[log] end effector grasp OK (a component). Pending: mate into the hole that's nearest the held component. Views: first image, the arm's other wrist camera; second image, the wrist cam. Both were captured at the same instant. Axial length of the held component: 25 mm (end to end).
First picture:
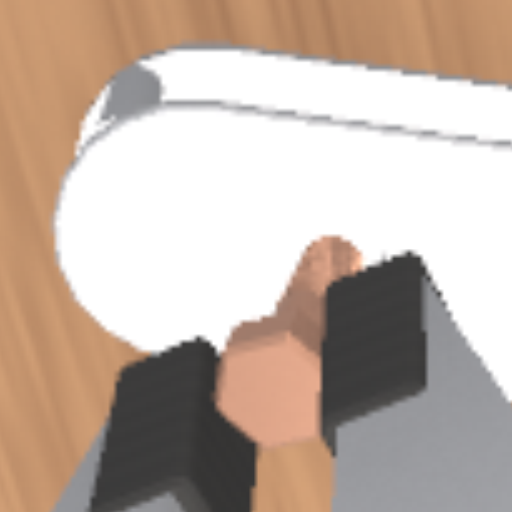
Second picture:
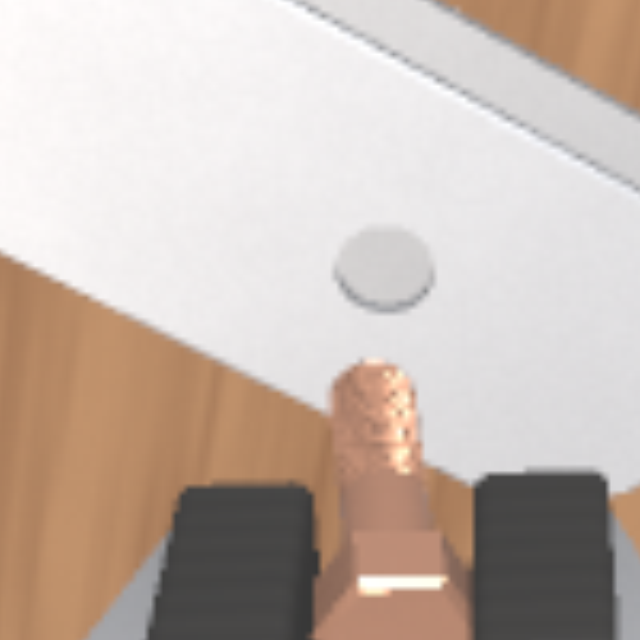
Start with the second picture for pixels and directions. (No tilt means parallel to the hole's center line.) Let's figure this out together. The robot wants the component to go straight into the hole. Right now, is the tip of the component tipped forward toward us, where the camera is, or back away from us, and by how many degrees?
Forward toward us, 6 degrees.

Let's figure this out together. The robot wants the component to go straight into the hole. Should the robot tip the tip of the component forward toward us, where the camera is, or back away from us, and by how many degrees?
Back away from us, 6 degrees.

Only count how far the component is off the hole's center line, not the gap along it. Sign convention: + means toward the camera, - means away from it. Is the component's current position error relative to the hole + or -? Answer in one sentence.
The error is -.

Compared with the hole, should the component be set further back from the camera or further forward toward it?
Further forward

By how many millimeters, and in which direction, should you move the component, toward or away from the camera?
4.4 mm toward the camera

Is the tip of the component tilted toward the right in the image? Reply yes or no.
no
